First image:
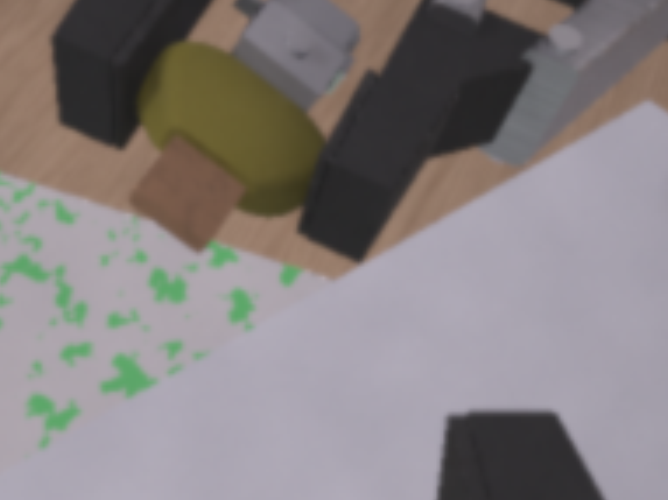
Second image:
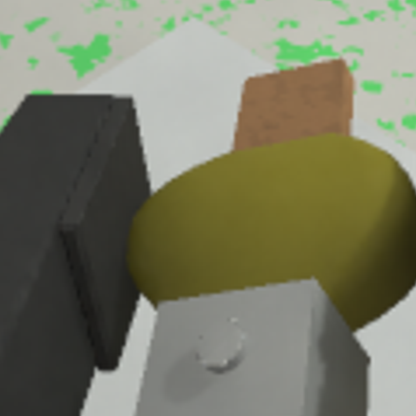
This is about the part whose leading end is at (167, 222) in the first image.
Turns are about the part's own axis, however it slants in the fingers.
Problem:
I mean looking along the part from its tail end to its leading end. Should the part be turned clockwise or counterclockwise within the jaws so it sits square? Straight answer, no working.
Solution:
clockwise

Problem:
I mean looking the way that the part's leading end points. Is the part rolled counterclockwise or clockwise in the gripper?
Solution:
counterclockwise

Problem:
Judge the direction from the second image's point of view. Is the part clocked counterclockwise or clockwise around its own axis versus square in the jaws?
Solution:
counterclockwise

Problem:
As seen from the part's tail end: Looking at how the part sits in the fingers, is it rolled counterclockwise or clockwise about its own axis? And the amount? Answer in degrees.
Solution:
counterclockwise, 17 degrees

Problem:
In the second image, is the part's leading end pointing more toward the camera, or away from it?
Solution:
away
